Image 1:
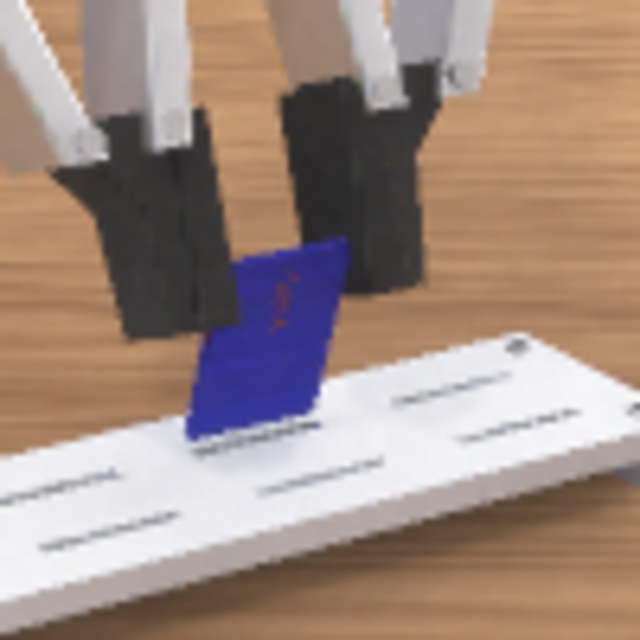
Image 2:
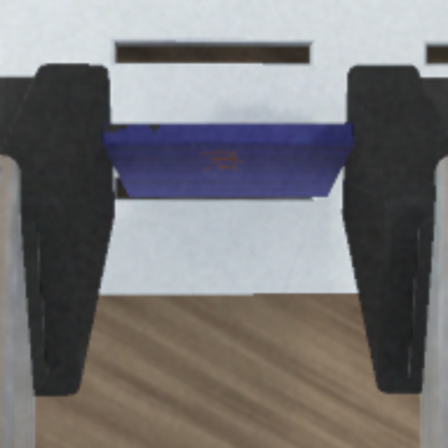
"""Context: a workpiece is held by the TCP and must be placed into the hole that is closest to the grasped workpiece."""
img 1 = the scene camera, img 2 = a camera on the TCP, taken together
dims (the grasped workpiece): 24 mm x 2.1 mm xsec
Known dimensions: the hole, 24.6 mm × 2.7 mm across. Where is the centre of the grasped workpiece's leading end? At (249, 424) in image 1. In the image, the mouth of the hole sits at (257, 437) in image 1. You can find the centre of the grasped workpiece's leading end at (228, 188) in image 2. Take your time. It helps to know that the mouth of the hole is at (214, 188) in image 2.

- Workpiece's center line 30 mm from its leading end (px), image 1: (283, 263)
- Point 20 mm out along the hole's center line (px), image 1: (264, 321)
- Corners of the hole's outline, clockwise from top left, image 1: (189, 449), (315, 418), (325, 424), (198, 456)
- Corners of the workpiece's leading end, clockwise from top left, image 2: (129, 180), (327, 180), (327, 197), (129, 197)
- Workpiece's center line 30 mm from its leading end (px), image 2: (228, 137)
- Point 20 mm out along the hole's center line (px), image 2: (214, 193)
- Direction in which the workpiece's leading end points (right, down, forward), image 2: [-0.03, 0.18, 0.98]
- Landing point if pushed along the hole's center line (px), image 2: (228, 188)
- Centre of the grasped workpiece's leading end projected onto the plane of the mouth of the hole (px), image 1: (248, 439)
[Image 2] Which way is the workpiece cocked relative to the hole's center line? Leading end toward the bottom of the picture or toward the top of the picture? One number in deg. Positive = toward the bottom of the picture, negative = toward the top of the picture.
11
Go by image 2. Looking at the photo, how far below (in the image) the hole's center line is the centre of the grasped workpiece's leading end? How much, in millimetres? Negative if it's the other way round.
0
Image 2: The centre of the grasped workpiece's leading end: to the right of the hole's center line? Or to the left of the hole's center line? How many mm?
Right, 2 mm
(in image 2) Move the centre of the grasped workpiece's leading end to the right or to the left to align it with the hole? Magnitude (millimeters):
Left, 2 mm
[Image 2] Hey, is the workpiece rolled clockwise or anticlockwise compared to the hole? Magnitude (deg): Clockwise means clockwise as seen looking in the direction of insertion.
0°
